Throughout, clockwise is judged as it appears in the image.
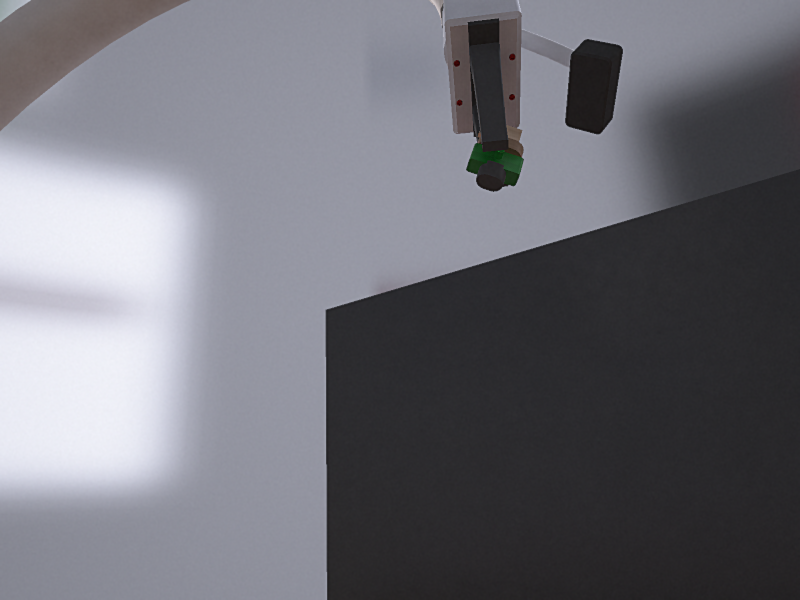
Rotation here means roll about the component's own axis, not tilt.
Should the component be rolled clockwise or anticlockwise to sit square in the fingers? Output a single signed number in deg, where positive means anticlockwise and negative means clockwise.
17

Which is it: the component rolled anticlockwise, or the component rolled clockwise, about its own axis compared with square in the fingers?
clockwise
